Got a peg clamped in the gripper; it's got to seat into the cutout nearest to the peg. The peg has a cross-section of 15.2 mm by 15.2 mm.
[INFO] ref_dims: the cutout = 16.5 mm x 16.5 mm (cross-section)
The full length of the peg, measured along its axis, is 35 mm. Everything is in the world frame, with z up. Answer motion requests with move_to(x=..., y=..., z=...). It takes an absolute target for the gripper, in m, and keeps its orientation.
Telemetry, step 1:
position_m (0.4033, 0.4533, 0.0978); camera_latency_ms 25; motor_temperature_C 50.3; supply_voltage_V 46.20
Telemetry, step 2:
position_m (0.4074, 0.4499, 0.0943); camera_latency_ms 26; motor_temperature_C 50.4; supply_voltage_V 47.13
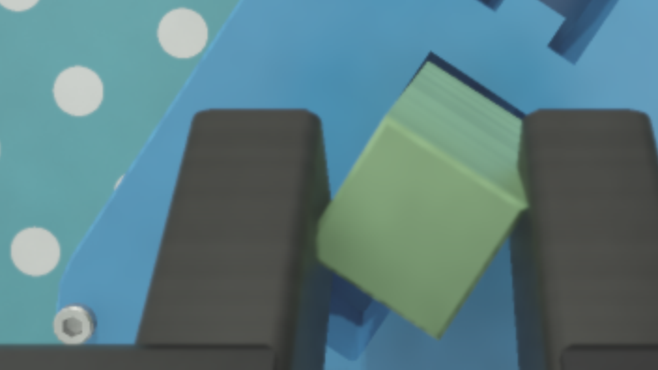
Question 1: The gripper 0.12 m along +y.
move_to(x=0.4074, y=0.5699, z=0.0943)

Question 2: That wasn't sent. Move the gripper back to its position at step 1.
move_to(x=0.4033, y=0.4533, z=0.0978)
